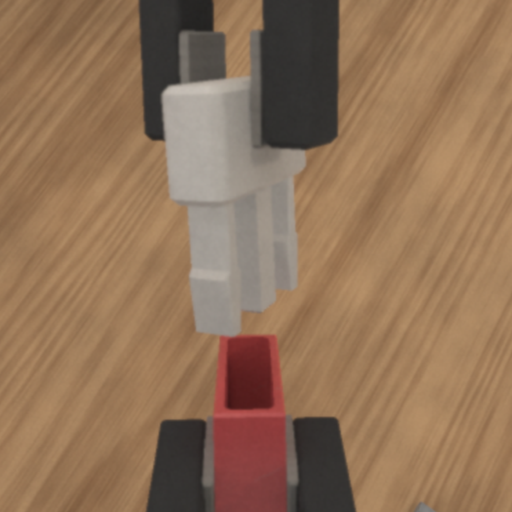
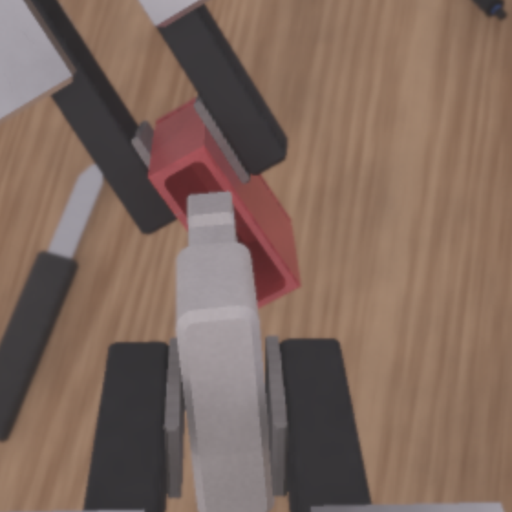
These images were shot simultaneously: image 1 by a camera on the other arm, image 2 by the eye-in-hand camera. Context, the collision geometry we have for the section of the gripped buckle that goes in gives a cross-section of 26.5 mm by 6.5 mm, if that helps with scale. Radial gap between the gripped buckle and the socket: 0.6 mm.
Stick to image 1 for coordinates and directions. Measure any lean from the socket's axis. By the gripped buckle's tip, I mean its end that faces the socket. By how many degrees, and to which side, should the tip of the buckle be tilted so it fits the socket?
2° to the left
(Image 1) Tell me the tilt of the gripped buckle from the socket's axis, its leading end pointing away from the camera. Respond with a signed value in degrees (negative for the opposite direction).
0
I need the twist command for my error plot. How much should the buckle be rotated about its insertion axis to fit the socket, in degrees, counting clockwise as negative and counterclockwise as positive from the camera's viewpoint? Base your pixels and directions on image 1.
27°
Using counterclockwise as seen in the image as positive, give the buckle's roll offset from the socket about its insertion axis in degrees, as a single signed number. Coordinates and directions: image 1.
-27
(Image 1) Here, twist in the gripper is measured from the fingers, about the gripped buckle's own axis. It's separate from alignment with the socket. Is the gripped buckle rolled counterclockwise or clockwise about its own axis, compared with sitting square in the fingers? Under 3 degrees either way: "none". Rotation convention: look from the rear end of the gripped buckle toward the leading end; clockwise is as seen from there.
Counterclockwise
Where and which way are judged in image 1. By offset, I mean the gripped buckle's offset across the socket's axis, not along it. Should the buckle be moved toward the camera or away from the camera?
away from the camera
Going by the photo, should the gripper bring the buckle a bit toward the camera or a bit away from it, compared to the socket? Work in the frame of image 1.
A bit away from the camera, 2 mm.
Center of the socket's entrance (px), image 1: [248, 369]
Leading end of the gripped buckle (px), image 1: [250, 306]
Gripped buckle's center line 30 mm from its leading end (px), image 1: [240, 116]
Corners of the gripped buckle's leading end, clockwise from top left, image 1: [194, 331], [264, 282], [298, 285], [234, 337]
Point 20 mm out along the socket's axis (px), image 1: [247, 252]
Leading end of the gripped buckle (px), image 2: [216, 263]
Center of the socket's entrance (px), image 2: [226, 234]
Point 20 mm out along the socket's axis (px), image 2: [228, 306]
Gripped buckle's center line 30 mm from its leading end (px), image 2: [225, 393]
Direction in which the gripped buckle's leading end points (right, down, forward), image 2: [-0.04, -0.34, 0.94]
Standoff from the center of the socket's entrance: 12 mm
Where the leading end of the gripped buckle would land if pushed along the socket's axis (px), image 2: [216, 224]
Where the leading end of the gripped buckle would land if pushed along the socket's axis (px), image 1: [251, 375]
